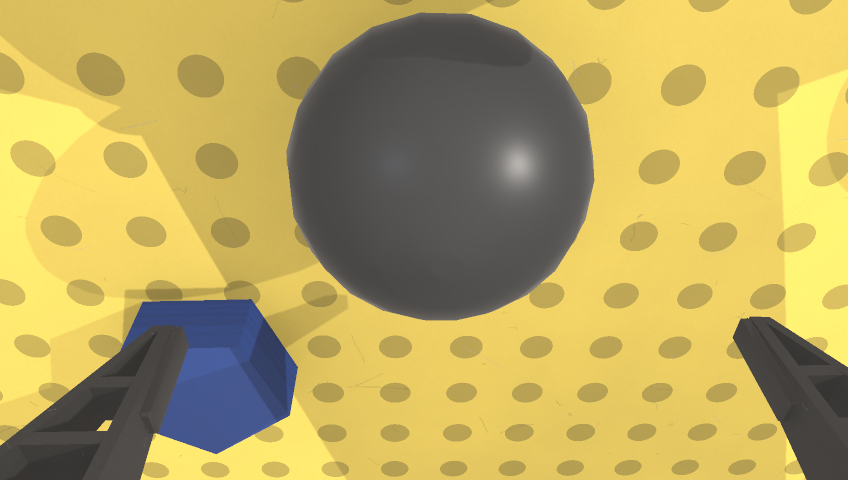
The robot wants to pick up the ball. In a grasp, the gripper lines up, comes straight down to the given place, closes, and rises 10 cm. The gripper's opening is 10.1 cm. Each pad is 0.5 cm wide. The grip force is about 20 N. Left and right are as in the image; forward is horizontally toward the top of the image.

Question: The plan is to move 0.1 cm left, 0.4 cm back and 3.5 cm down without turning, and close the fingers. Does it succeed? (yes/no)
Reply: no
